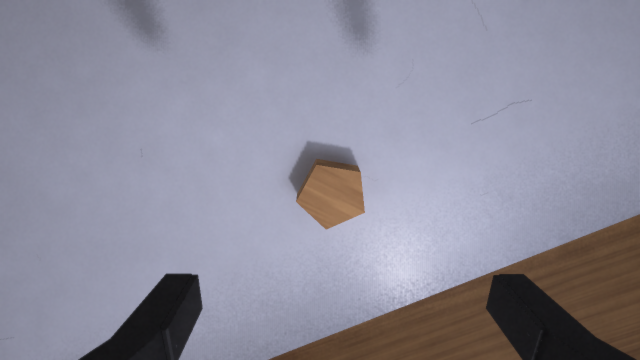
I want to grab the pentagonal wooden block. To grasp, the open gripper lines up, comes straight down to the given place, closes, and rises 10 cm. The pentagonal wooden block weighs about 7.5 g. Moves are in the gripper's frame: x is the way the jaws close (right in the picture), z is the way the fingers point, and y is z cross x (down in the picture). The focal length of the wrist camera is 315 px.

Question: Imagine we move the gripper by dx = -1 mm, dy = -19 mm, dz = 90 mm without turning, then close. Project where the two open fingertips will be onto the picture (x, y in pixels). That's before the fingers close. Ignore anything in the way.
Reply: (250, 154) and (410, 156)

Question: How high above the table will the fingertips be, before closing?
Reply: 3 mm

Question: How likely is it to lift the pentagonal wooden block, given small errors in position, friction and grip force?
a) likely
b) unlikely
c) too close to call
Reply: c

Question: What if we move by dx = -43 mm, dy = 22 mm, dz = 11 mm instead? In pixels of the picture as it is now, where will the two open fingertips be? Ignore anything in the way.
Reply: (99, 320) and (346, 320)

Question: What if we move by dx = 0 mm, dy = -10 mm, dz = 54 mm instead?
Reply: (238, 193) and (432, 194)
